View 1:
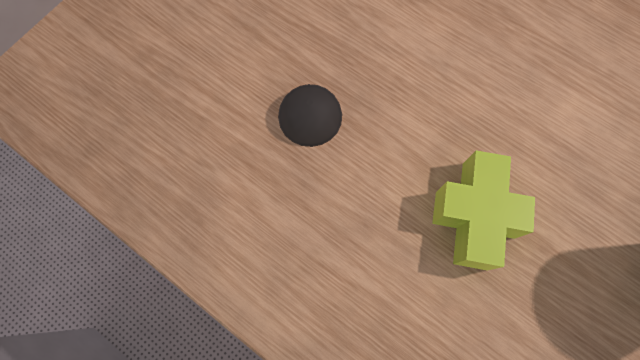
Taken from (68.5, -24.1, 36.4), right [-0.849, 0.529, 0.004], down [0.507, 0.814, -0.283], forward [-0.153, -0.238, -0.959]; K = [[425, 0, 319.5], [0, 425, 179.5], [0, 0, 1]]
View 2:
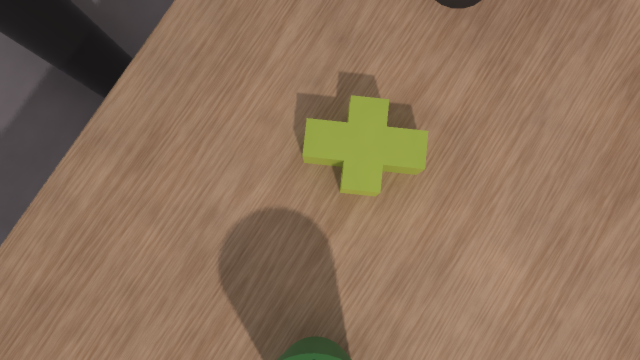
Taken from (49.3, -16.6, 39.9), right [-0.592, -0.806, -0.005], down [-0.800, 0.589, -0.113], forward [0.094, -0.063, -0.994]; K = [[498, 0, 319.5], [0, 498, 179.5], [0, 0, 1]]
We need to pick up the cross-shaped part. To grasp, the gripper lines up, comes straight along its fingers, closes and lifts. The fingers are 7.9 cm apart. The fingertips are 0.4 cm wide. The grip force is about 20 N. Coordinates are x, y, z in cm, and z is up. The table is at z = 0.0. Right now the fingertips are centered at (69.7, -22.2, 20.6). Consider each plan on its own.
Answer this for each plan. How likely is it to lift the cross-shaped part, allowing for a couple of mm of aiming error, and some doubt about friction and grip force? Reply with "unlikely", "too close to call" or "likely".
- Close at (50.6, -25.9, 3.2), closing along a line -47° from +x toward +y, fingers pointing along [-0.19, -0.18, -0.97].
too close to call
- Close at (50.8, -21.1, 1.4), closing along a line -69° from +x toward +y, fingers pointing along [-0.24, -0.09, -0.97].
unlikely
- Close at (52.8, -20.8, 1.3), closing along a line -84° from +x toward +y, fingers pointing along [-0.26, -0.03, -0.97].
unlikely
